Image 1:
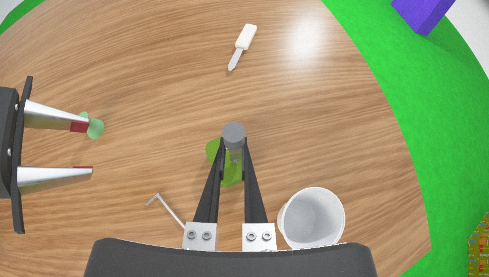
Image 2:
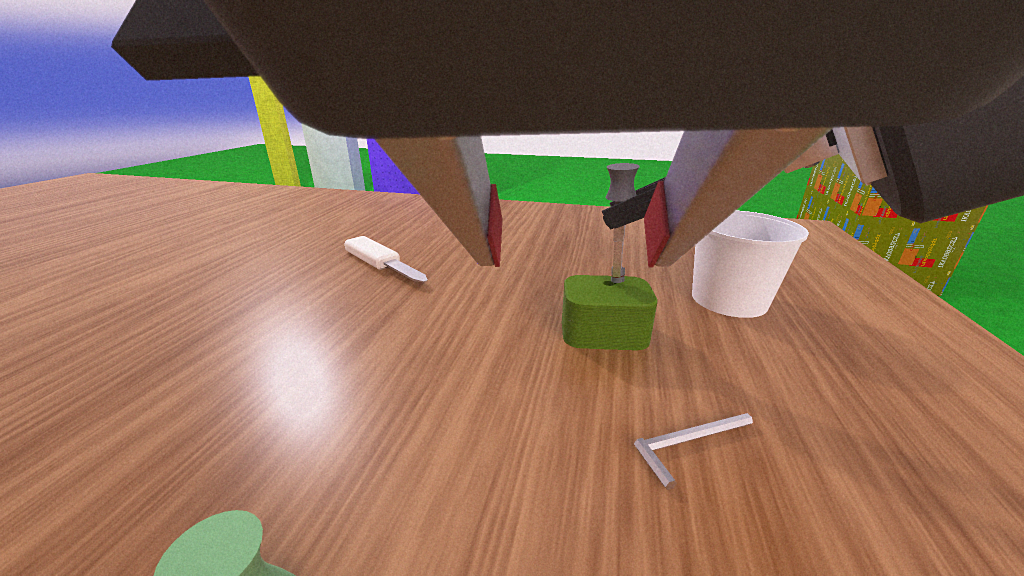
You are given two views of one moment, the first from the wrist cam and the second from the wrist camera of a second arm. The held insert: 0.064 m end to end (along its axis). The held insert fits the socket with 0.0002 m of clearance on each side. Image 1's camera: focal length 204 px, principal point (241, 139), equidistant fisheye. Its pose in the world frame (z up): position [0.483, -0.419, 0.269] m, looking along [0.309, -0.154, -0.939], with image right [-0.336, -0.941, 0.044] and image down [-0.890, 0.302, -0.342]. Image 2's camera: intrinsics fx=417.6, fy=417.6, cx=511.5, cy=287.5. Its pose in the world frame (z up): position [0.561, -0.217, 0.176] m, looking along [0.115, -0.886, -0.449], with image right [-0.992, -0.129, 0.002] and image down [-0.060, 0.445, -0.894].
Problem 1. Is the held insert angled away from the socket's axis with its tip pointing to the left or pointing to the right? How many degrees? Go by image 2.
4° right
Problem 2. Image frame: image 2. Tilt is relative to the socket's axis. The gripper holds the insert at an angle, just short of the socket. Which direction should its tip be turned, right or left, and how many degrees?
Left, 4 degrees
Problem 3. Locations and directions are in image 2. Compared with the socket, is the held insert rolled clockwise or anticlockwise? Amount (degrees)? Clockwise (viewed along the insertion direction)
Unclear from this view: somewhere between 18° clockwise and 15° anticlockwise. I'd look again from closer, or from another side.
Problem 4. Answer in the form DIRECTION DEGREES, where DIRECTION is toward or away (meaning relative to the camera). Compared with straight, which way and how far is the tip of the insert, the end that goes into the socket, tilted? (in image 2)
away 2
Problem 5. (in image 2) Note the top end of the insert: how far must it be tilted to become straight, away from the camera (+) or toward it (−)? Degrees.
2°
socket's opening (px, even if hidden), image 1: (234, 156)
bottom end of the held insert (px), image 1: (235, 159)
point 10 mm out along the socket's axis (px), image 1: (234, 153)
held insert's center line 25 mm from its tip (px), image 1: (235, 151)
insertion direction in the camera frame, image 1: [-0.04, 0.34, 0.94]
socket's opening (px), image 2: (608, 283)
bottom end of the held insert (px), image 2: (616, 280)
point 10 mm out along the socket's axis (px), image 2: (610, 267)
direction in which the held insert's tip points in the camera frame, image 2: [0.07, 0.89, 0.46]
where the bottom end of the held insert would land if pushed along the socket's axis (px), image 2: (616, 283)
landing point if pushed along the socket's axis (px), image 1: (235, 160)
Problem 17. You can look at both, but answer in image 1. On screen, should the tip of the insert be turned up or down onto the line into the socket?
up
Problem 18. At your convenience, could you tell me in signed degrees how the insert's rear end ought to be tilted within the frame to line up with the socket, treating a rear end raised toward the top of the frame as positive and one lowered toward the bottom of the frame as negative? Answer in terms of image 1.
-3°
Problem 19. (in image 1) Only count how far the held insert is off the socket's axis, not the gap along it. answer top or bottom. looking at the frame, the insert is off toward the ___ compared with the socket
bottom
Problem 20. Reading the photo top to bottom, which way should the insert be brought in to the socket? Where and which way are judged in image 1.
Toward the top
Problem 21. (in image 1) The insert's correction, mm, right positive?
-1.6 mm
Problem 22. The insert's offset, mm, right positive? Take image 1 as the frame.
1.6 mm
